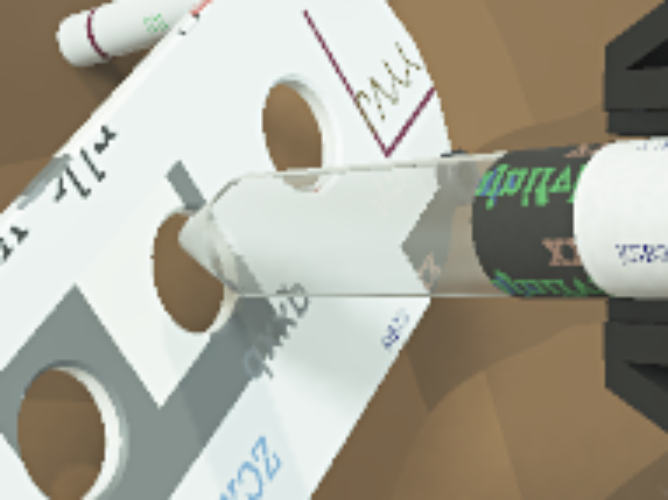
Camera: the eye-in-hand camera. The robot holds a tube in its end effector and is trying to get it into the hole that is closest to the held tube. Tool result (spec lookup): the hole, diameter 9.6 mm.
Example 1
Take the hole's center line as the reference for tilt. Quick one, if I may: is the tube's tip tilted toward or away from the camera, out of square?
Away
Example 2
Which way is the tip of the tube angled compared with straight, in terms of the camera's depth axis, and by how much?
Away from the camera, 14°
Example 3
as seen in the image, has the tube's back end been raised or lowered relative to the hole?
it's been lowered.
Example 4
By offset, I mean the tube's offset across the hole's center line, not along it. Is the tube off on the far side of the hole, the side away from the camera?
No
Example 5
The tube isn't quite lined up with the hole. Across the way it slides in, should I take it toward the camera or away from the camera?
away
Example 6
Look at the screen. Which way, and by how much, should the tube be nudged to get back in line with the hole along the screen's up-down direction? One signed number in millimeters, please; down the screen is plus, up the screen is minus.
+3 mm
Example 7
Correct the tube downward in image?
Yes
